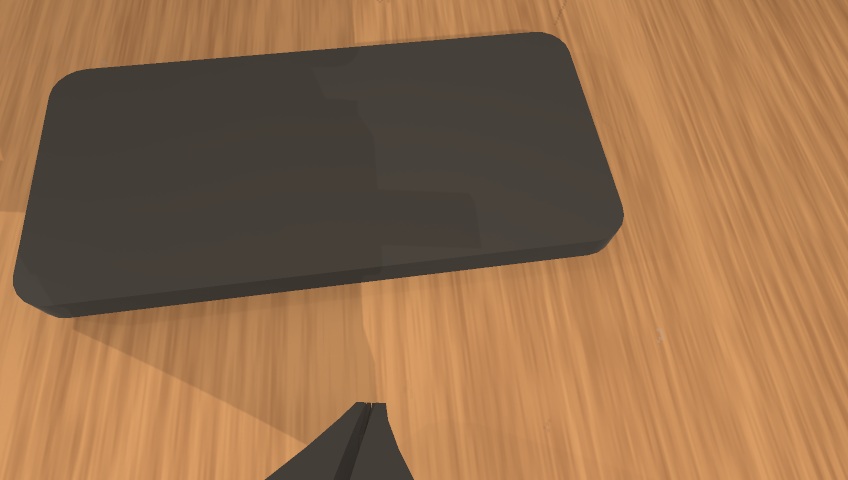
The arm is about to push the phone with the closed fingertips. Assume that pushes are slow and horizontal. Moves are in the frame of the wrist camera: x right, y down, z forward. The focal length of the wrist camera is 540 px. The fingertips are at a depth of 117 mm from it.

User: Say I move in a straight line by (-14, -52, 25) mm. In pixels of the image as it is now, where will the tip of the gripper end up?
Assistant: (327, 203)

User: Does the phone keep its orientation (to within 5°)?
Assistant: Yes

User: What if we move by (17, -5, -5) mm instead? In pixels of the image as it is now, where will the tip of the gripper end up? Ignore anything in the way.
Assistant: (449, 423)

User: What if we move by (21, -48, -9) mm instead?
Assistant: (472, 215)
